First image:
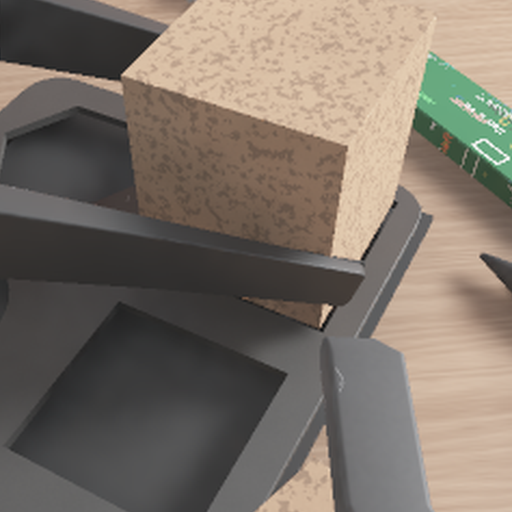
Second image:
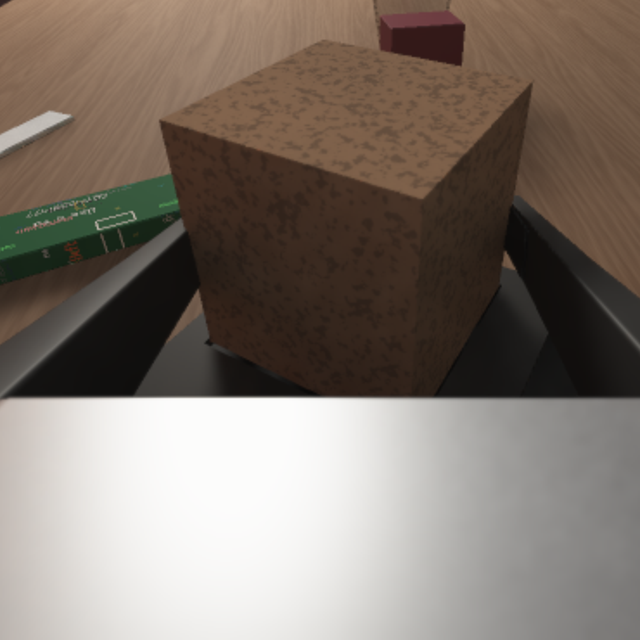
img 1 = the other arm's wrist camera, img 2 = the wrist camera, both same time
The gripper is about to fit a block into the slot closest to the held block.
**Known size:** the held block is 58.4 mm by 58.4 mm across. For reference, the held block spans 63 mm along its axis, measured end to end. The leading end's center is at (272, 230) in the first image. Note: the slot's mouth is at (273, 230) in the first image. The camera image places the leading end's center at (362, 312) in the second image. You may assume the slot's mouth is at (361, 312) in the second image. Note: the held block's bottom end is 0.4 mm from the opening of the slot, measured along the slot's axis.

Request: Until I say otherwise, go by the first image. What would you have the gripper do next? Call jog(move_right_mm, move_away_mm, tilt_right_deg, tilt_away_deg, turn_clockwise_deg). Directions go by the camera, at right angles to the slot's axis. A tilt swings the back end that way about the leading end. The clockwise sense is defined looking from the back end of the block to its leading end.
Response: jog(0.4, 0.4, 0, 0, 0)
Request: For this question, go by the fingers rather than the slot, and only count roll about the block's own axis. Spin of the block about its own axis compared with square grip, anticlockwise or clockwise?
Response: clockwise
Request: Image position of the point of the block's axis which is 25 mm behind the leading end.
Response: (276, 167)
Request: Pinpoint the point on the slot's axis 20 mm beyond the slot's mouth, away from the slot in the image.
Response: (277, 181)
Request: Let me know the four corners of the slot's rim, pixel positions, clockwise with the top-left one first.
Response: (233, 147), (398, 202), (322, 332), (142, 260)
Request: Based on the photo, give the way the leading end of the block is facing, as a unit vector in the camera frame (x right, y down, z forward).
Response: [0.03, 0.57, 0.82]
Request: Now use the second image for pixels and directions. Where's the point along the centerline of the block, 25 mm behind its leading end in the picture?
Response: (361, 241)
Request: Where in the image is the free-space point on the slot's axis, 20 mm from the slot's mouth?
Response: (360, 256)
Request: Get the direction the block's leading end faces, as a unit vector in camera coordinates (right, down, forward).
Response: [-0.01, 0.81, 0.58]
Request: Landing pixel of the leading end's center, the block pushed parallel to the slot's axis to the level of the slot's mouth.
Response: (362, 313)
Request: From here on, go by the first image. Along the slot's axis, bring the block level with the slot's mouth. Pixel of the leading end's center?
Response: (272, 231)
